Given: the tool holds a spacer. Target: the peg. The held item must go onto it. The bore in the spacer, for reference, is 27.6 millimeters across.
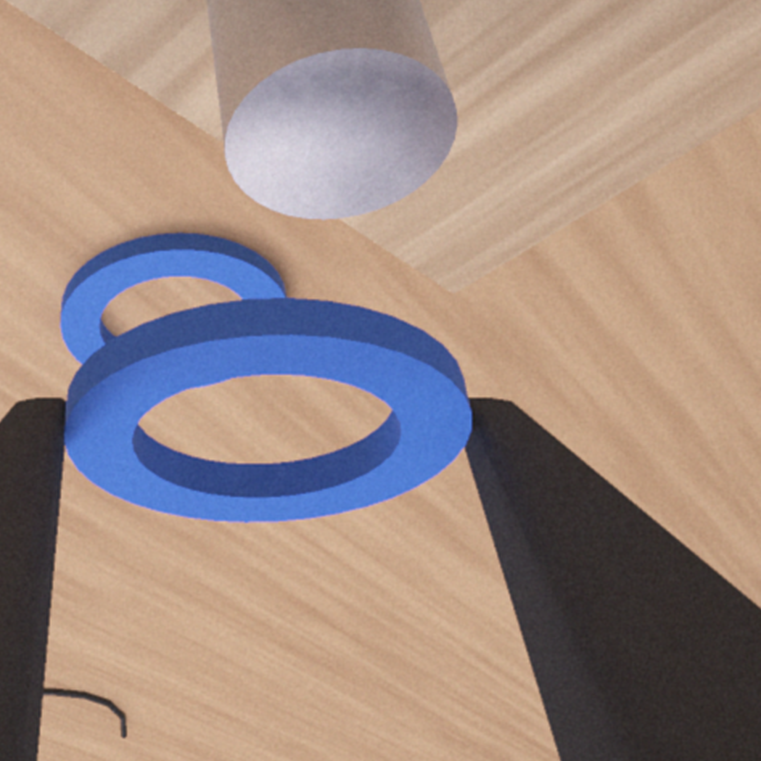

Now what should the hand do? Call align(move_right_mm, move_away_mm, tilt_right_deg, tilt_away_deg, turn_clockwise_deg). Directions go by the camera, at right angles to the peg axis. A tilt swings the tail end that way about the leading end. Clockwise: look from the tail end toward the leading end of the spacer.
align(12.5, -19.1, 3, -4, 0)

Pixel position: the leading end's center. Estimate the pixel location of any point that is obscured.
(263, 405)

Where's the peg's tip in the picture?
(340, 140)

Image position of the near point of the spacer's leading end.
(234, 298)

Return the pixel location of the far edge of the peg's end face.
(349, 216)

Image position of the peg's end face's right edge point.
(457, 119)

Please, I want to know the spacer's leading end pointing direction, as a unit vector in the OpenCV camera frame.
[0.00, -0.78, 0.63]

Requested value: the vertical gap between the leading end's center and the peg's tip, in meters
0.0179 m

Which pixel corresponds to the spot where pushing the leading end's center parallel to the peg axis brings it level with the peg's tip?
(246, 275)
